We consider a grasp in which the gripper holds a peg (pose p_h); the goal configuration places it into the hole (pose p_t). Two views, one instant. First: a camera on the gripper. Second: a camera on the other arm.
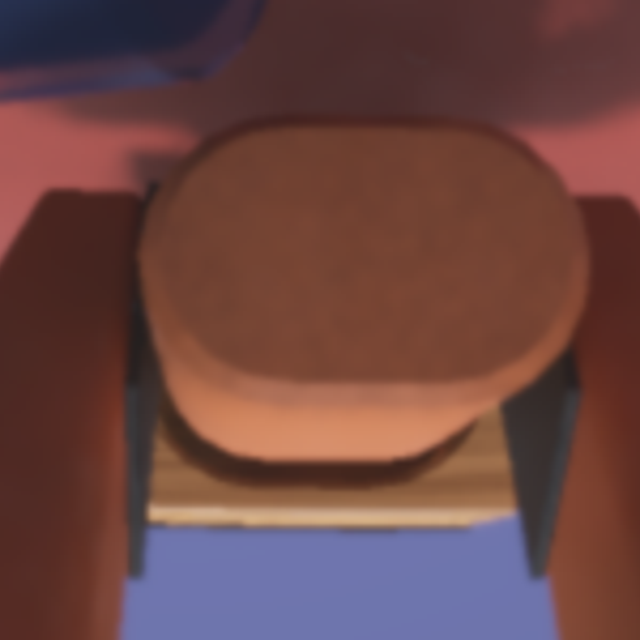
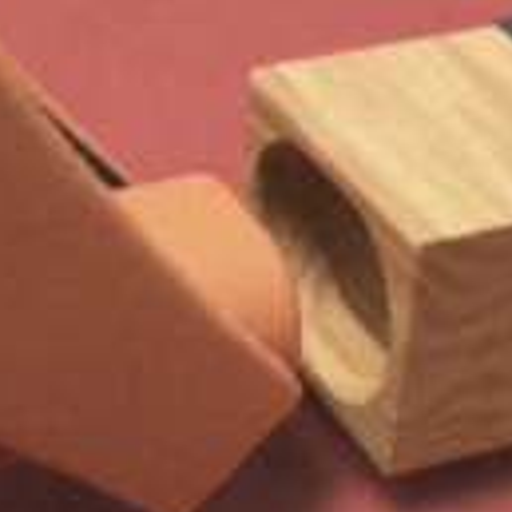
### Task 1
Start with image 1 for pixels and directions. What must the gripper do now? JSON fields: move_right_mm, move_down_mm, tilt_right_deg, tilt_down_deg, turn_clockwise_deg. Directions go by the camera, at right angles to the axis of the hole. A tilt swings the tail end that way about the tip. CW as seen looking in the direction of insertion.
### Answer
{"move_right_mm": -0.3, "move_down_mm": -0.1, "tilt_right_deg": 0, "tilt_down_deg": 0, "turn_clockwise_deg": 0}
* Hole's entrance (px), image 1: (315, 364)
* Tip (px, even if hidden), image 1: (324, 354)
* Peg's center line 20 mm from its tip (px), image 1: (344, 310)
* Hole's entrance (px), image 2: (315, 272)
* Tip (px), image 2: (248, 283)
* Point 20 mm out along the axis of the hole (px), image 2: (118, 315)
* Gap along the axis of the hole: 7 mm
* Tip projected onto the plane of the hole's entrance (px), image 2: (314, 269)
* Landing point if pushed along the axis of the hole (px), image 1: (319, 366)
